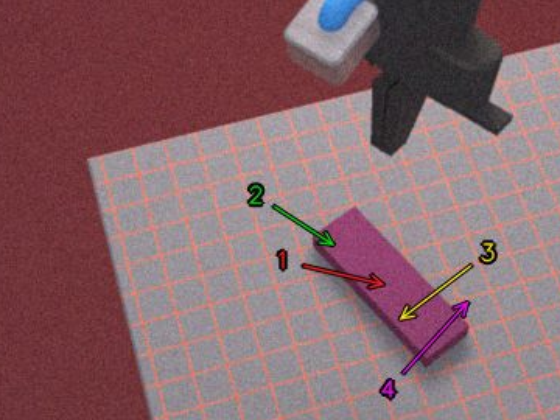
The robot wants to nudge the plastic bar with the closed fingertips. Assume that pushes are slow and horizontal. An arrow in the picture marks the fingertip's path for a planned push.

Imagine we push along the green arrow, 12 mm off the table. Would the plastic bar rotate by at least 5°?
No
